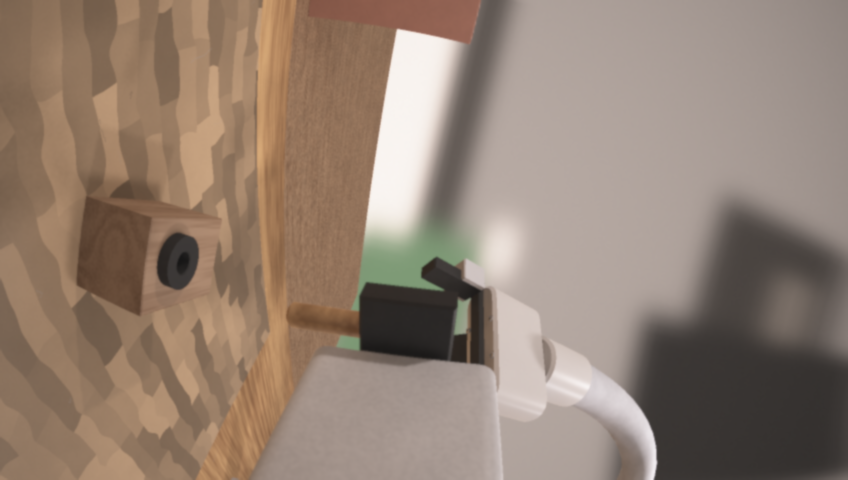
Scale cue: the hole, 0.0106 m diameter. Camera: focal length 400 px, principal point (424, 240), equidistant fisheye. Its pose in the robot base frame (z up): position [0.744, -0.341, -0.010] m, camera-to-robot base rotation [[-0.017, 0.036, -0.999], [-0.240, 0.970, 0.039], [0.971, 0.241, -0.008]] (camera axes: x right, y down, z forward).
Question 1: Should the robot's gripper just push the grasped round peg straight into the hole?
Not yet. Tilt the grasped round peg's tail end 7.1° down in the image and 4.7° away from the camera, pivoting on its tip. Move the grasped round peg 6.5 mm up in the image and 9.7 mm away from the camera. Then push it straight in.
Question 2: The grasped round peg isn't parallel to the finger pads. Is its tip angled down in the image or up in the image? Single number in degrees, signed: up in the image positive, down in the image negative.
0.0
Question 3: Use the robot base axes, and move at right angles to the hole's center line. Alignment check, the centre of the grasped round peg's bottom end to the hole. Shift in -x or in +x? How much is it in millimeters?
11.2 mm -x
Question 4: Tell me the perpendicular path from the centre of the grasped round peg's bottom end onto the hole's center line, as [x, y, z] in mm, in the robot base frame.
[-11.2, -3.5, 0.0]
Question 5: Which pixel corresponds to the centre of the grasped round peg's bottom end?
(289, 313)
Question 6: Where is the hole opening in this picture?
(184, 263)
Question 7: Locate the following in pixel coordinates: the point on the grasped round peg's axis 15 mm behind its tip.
(325, 319)
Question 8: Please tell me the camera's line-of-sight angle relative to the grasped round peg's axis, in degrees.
68.9
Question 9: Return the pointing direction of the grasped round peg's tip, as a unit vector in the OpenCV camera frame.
[-0.99, -0.10, 0.06]
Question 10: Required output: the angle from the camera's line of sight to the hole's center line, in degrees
57.2
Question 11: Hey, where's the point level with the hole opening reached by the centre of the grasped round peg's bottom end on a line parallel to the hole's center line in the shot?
(169, 273)
